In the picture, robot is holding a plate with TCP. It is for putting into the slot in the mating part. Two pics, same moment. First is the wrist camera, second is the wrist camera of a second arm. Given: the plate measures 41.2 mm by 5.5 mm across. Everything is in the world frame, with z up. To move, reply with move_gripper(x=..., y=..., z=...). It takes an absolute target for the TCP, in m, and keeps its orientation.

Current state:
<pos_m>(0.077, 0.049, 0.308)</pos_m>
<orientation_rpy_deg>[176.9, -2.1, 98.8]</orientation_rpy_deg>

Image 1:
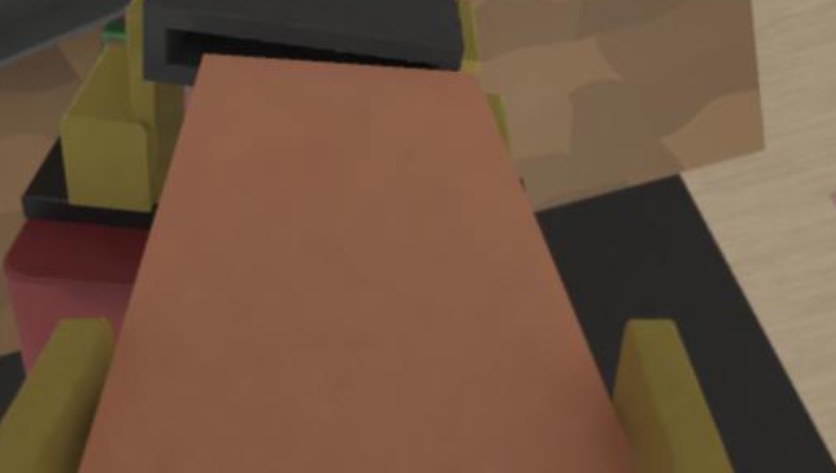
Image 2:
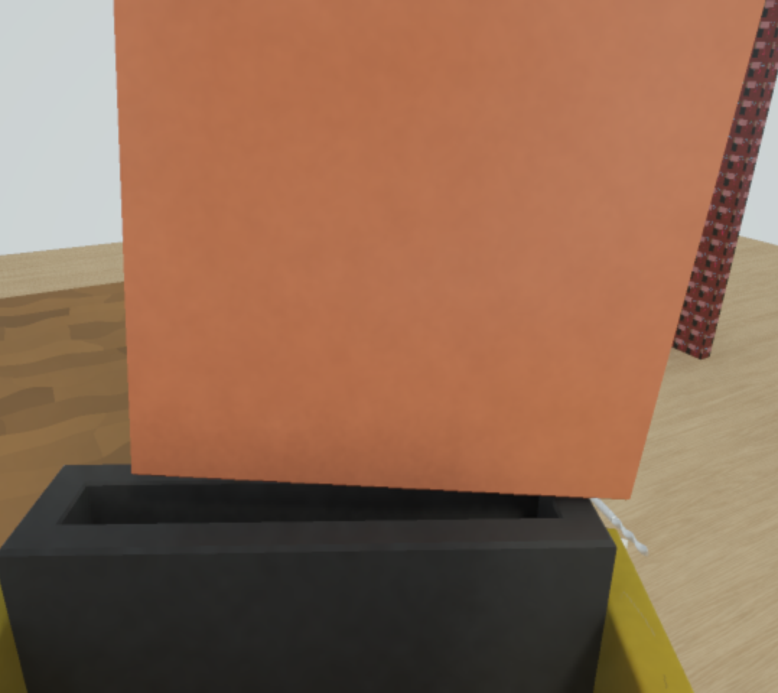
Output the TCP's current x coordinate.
0.077 m

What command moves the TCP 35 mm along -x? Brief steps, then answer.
Now at (0.077, 0.049, 0.308)
Move by (-0.035, 0.000, 0.000)
x: 0.077 - 0.035 = 0.042
y: 0.049 + 0.000 = 0.049
z: 0.308 + 0.000 = 0.308
Final answer: move_gripper(x=0.042, y=0.049, z=0.308)
